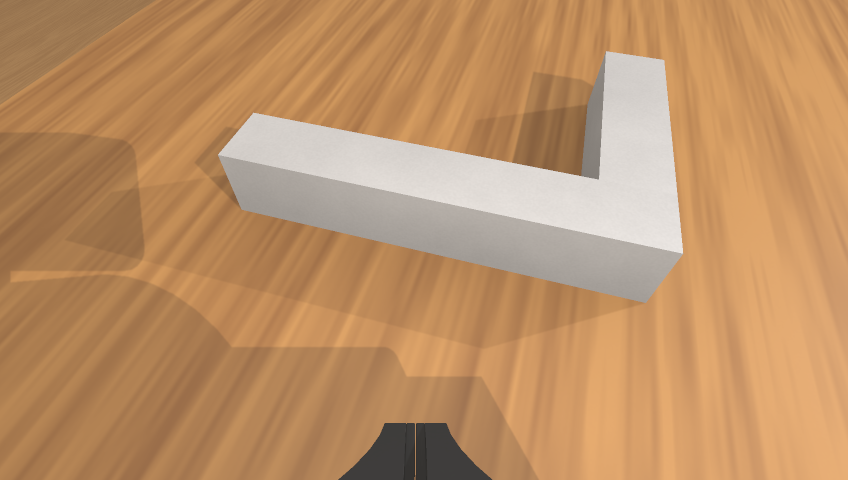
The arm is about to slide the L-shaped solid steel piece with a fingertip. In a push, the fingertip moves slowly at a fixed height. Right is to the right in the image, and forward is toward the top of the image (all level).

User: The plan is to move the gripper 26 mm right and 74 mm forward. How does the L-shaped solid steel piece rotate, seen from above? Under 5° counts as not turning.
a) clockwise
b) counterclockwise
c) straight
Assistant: c

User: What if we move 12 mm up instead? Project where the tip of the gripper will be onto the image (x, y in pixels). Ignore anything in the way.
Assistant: [415, 422]

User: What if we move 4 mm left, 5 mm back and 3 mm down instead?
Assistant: [396, 471]
